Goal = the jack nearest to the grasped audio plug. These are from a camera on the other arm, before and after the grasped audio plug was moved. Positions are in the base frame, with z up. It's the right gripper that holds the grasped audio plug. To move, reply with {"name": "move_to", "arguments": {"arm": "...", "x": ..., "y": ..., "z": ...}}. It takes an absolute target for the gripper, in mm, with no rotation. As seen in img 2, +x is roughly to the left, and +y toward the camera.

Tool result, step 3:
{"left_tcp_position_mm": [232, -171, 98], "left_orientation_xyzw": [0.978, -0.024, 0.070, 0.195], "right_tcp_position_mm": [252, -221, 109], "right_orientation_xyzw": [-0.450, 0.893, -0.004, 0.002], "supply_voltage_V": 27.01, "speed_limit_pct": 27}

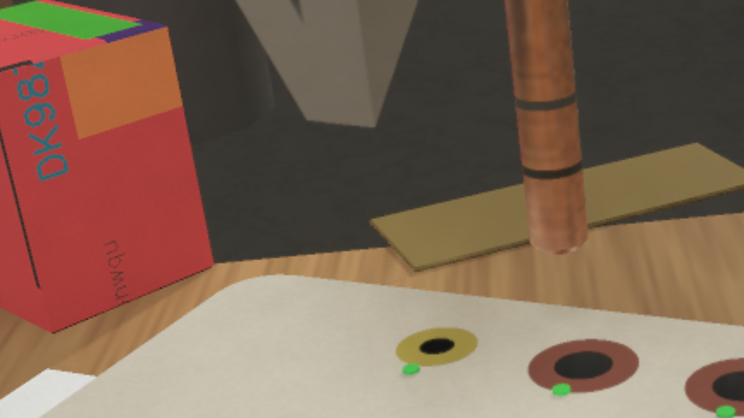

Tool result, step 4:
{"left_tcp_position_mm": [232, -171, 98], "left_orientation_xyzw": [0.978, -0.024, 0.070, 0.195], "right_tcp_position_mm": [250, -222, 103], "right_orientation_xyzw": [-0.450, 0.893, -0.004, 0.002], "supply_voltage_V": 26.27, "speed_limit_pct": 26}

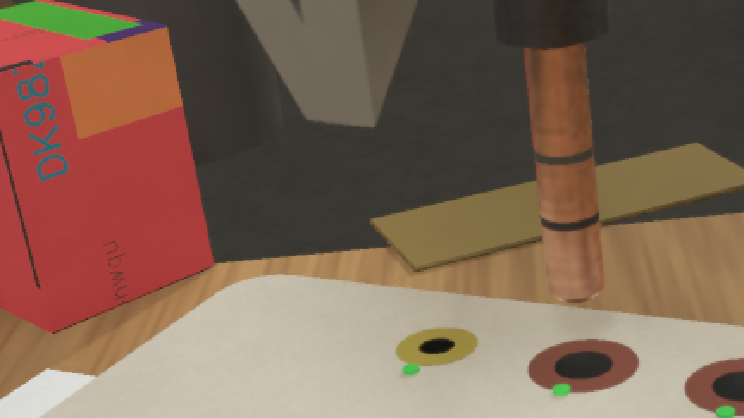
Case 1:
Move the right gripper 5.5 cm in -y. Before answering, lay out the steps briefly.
Now at [250, -222, 103]
Move by [0, -55, 0]
x: 250 + 0 = 250
y: -222 - 55 = -277
z: 103 + 0 = 103
So: {"name": "move_to", "arguments": {"arm": "right", "x": 250, "y": -277, "z": 103}}
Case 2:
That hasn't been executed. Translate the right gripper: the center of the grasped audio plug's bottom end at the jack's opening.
{"name": "move_to", "arguments": {"arm": "right", "x": 250, "y": -222, "z": 94}}
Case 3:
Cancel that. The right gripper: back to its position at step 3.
{"name": "move_to", "arguments": {"arm": "right", "x": 252, "y": -221, "z": 109}}
